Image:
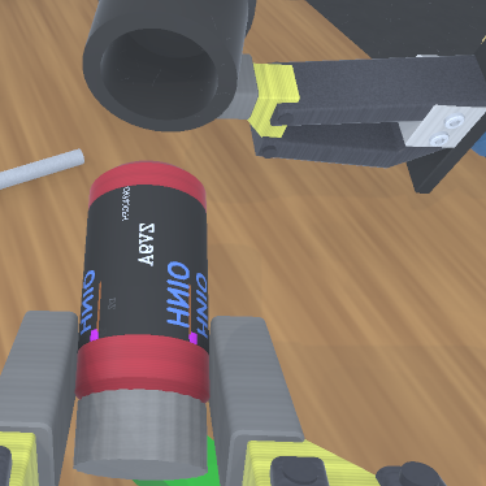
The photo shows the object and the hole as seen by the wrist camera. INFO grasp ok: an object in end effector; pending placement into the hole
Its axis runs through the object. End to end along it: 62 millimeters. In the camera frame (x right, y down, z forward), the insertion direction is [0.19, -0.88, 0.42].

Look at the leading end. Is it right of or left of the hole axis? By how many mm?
3.3 mm right
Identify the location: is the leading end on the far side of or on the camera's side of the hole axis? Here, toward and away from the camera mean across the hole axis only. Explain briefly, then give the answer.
Leading end at [147, 190], hole at [158, 78]
Gap along the axis ≈ 26.7 mm
Pushed straight in, it lands at [167, 101]
Its miss has a component of 21.1 px away from the camera
Scale that way ≈ 3.07 px/mm
Offset = 21.1 / 3.07 = 6.9 mm
=> Far side
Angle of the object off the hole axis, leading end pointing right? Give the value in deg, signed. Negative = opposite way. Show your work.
Leading end at [147, 190]
50 mm back along its center line: [141, 409]
If it were straight, that would be at [101, 402]
The difference has a component of 41.1 px right
At about 5.21 px/mm, that's 41.1 / 5.21 = 7.9 mm
Its rear end leans asin(7.9 / 50) = 9° that way, so its leading end points left
=> -9
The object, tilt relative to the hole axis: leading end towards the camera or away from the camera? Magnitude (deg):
1° towards
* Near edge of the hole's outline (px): [168, 30]
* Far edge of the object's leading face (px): [141, 215]
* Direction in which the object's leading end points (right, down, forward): [0.04, -0.91, 0.41]
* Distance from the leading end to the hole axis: 7.6 mm
